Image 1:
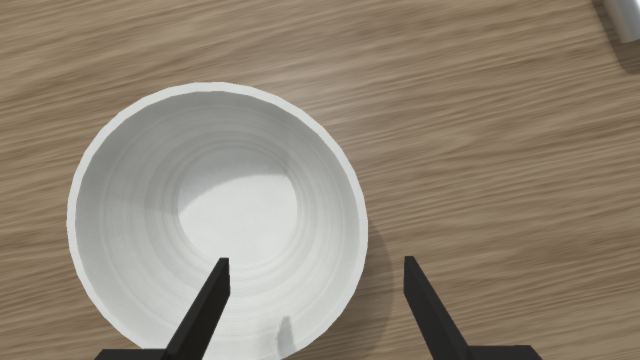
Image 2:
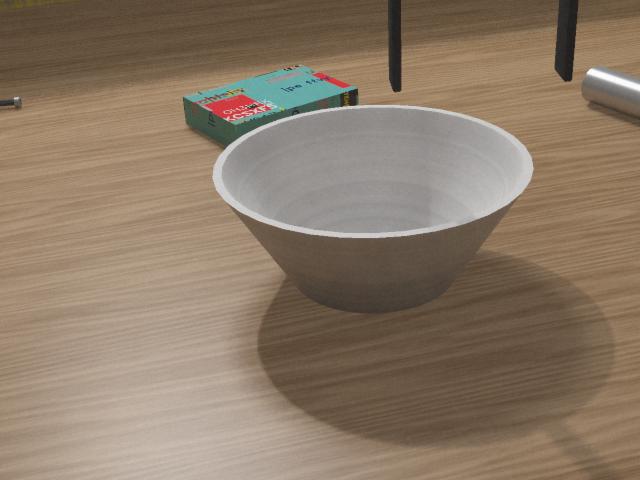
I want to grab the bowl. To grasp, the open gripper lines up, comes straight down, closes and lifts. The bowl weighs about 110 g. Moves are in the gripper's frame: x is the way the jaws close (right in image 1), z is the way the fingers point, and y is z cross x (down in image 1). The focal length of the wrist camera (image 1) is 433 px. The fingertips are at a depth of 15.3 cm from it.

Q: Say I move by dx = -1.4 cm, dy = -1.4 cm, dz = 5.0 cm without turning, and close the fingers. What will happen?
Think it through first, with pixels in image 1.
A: Open fingertips: [219, 203] and [352, 202]
Their height above the table: 3.2 cm
Way in: a finger hits the bowl at [362, 226].
Answer: A finger hits the bowl on the way in.

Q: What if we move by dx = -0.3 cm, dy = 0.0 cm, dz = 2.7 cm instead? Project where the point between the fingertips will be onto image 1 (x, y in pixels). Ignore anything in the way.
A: [308, 248]
